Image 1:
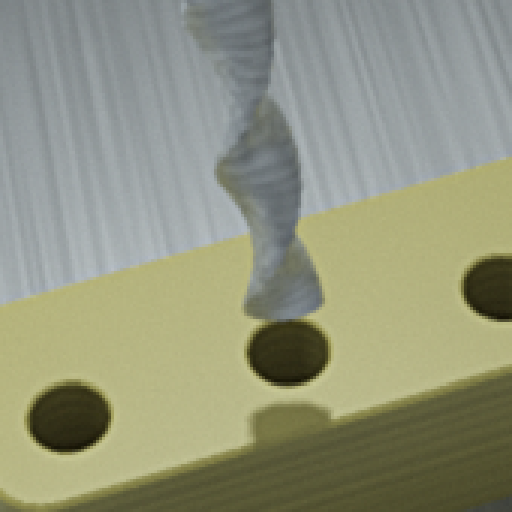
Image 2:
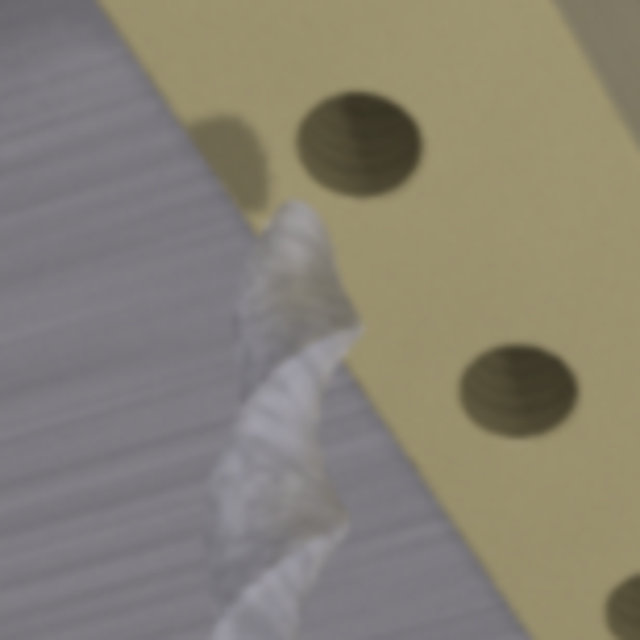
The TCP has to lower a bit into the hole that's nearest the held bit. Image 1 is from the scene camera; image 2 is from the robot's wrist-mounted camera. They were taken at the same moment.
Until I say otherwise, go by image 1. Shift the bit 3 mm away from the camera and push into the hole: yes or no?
No. Swing the bit's back end 4° right, pivoting on its leading end. Then make that move, and push it straight in.
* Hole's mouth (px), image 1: (288, 351)
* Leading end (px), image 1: (283, 305)
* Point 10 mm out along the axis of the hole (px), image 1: (284, 292)
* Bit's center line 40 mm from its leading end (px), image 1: (230, 31)
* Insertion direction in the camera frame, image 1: [0.09, 0.67, 0.73]
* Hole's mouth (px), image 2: (358, 148)
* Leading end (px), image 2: (305, 253)
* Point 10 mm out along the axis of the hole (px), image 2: (351, 232)
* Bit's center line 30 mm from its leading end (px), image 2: (276, 524)
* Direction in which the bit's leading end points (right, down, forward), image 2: [0.00, -0.51, 0.86]
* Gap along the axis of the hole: 12 mm
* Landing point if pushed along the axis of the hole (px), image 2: (316, 154)
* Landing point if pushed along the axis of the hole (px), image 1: (289, 374)
